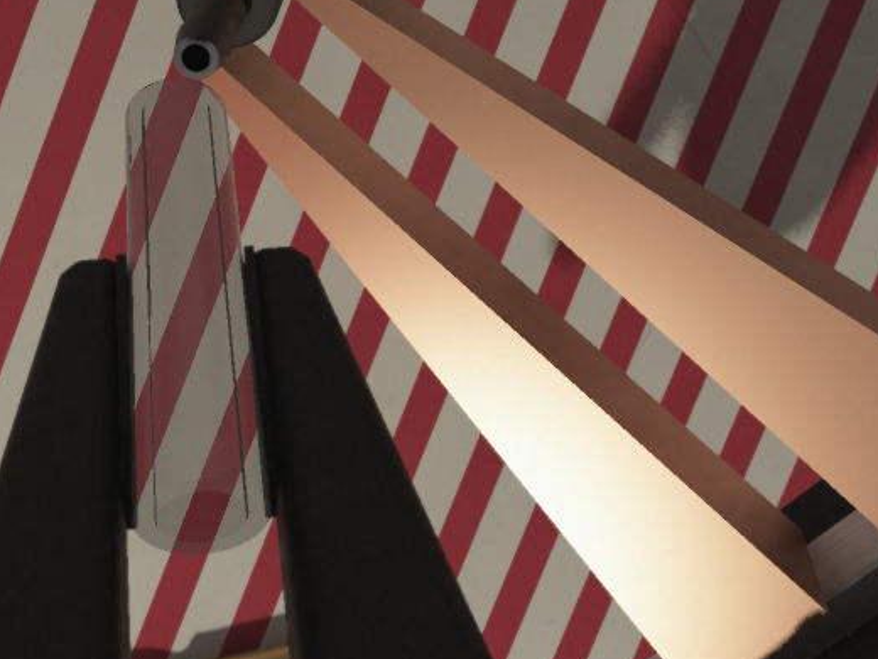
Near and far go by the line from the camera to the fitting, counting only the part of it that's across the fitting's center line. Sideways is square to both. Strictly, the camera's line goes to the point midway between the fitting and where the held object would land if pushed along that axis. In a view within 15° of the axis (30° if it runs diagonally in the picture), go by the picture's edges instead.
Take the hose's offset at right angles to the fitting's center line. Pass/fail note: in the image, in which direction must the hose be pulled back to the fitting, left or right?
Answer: Left
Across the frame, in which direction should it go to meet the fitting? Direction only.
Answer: left
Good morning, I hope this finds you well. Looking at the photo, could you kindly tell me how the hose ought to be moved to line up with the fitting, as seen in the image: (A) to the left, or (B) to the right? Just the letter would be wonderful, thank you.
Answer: A
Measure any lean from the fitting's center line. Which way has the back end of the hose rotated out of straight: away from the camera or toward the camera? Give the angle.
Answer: Away from the camera, 12°
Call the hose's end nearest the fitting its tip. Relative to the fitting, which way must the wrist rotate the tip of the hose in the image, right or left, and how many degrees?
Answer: Right, 19 degrees
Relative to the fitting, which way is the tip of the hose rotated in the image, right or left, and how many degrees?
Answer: Left, 19 degrees
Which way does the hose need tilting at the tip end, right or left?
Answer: Right
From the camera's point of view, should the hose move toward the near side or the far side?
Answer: Toward the near side.
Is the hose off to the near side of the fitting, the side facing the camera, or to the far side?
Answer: far
